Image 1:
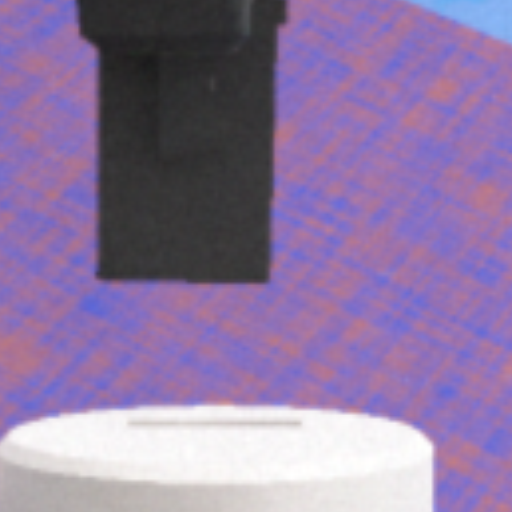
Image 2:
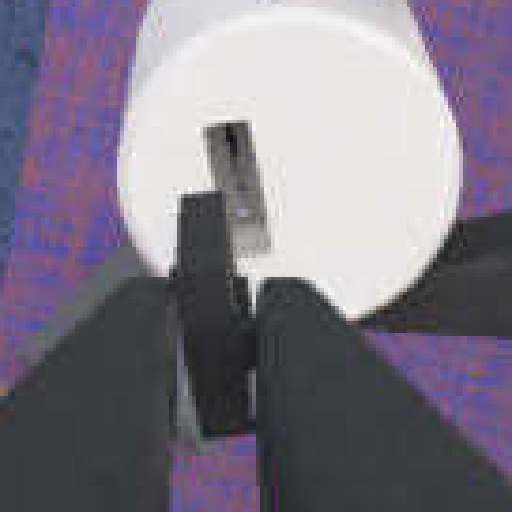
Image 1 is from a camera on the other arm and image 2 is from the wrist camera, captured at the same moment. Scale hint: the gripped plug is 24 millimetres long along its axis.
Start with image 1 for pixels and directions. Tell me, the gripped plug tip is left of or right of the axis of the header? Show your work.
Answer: Leading end at (183, 280), header at (213, 423)
Gap along the axis ≈ 12.1 mm
Pushed straight in, it lands at (184, 418)
Its miss has a component of 28.5 px left
Scale that way ≈ 11.4 px/mm
Offset = 28.5 / 11.4 = 2.5 mm
Answer: Left

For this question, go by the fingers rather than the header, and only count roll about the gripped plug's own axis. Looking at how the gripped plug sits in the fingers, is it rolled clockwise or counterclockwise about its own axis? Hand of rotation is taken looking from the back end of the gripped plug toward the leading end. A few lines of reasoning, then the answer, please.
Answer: Across its leading end, its midline runs from (97, 278) to (270, 282)
Square in the fingers, that would run from (100, 277) to (268, 284)
So it's rolled about 10° counterclockwise
Answer: Counterclockwise

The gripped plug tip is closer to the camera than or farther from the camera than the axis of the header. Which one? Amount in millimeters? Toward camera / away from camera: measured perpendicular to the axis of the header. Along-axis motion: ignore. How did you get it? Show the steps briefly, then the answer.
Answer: Image 1: leading end at (183, 280), header at (213, 423)
Image 2: leading end at (213, 260), header at (238, 191)
Let g be the gap along the axis, d the offset away from image 1's camera, and s the offset to the right in image 1
s ≈ -2.5 mm
In image 1 it looks 12.4 mm out along the axis: 0.99 g + 0.14 d = 12.4
In image 2 it looks -2.7 mm across the axis (right is positive): -0.99 d - 0.17 s = -2.7
Solving: g = 12.1 mm, d = 3.2 mm
Answer: 3.2 mm farther

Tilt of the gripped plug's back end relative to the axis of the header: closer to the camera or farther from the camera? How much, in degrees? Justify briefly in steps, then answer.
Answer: If it were straight, the gripped plug would be seen about 87° from end-on
It's seen about 86° from end-on
Its back end leans 87 - 86 = 1° closer to the camera, so its leading end points farther from the camera
Answer: 1° closer
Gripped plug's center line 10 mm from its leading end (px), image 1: (186, 163)
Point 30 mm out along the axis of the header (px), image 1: (212, 66)
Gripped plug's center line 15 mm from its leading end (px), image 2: (213, 318)
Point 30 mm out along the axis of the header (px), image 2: (241, 303)
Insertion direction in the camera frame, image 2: [-0.02, -0.42, 0.91]
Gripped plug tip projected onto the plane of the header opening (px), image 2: (213, 218)
